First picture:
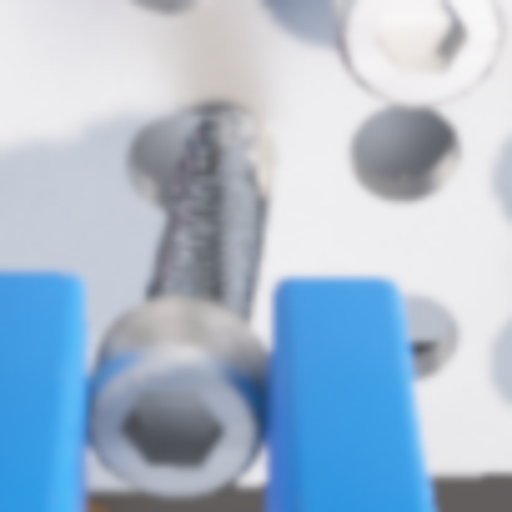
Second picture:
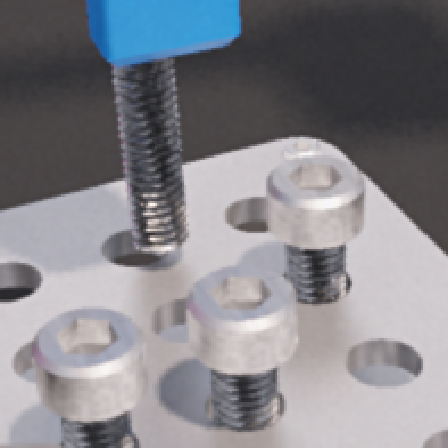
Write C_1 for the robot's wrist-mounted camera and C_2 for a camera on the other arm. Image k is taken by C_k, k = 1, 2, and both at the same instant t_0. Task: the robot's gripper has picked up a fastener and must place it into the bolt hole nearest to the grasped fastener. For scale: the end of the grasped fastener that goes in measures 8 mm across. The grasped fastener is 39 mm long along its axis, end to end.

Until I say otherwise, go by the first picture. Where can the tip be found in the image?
[231, 153]
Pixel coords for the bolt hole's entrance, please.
[183, 163]
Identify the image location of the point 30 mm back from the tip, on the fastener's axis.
[187, 357]
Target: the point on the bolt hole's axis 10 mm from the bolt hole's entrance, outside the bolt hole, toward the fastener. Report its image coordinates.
[182, 224]
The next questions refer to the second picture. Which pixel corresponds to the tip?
[161, 239]
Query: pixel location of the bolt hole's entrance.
[135, 247]
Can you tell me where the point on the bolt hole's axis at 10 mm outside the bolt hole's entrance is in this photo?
[130, 185]
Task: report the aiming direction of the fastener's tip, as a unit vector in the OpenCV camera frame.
[0.10, 0.90, 0.43]
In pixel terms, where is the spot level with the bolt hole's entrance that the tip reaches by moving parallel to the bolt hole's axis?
[162, 258]
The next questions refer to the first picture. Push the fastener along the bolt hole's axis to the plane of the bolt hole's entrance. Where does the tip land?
[230, 136]
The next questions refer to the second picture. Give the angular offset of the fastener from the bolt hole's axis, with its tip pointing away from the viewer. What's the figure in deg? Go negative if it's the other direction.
-6
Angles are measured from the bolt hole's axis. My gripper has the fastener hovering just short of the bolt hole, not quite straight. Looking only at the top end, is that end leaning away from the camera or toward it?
Away from the camera.
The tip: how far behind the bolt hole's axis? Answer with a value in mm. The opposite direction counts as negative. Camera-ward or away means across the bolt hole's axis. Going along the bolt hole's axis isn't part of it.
-3.1
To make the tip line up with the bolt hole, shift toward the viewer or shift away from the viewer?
Away
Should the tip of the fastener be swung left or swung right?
It should be swung left.
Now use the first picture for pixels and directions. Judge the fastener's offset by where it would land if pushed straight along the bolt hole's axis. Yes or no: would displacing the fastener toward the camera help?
No
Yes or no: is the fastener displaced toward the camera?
Yes
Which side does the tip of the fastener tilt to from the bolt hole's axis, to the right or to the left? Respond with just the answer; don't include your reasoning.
Right
